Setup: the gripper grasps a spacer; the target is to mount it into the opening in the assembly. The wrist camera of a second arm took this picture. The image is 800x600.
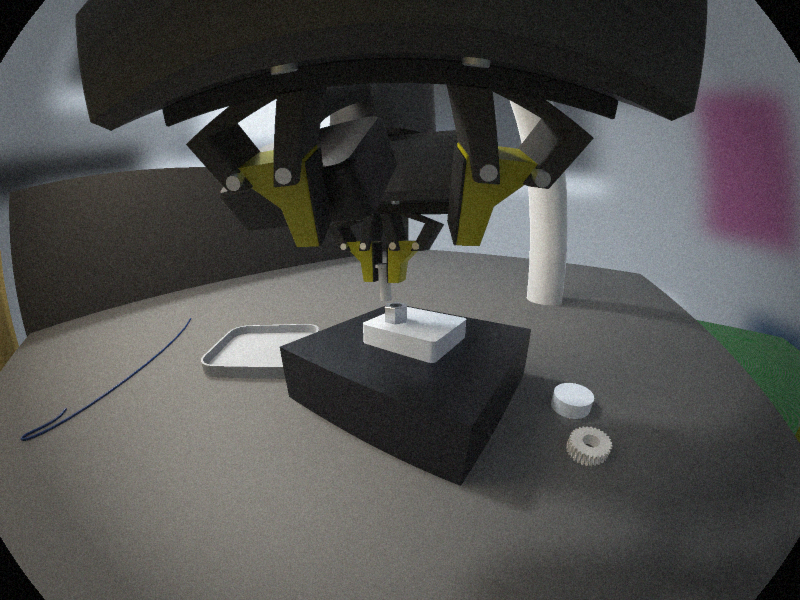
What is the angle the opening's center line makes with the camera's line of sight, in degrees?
74 degrees

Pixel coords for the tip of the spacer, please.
(386, 299)

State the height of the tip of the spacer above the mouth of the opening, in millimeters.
6.9 mm

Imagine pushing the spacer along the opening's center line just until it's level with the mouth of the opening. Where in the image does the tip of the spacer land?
(386, 309)

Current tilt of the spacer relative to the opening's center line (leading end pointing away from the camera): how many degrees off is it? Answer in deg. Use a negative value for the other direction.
-1

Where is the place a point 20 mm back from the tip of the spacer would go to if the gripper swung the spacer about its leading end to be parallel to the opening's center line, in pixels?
(385, 271)

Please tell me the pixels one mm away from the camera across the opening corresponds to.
0.4

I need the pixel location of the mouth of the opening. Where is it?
(396, 305)

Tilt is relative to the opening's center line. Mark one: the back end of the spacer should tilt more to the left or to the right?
right

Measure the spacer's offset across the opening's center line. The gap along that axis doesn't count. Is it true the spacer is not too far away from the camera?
Yes

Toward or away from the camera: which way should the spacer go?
Away from the camera

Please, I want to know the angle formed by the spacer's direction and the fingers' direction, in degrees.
4 degrees

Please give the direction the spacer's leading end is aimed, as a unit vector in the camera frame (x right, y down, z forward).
[0.07, 0.96, 0.26]

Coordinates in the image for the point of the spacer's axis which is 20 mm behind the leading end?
(383, 271)

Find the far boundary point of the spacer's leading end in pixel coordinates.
(386, 298)

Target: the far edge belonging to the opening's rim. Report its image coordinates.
(395, 303)

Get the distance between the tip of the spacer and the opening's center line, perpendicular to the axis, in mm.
12.4 mm
